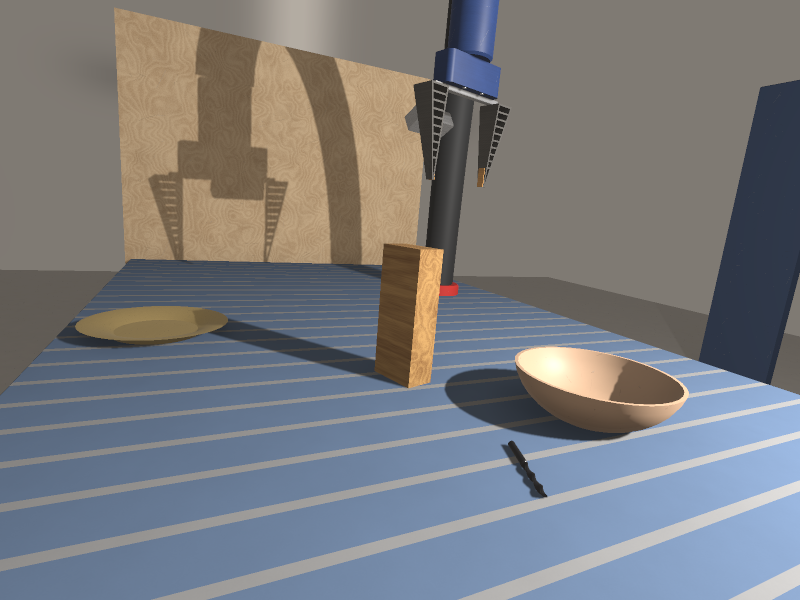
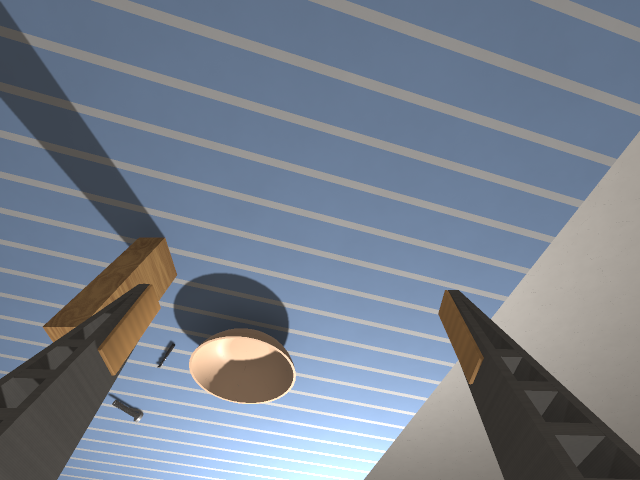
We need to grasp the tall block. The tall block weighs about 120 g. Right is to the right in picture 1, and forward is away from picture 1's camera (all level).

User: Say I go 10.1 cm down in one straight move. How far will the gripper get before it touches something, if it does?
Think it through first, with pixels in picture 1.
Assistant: Path of the gripper's tip: [456, 183] to [449, 256]
Height above the table: 20.4 cm to 10.3 cm
Nothing is in the way.
Answer: All the way
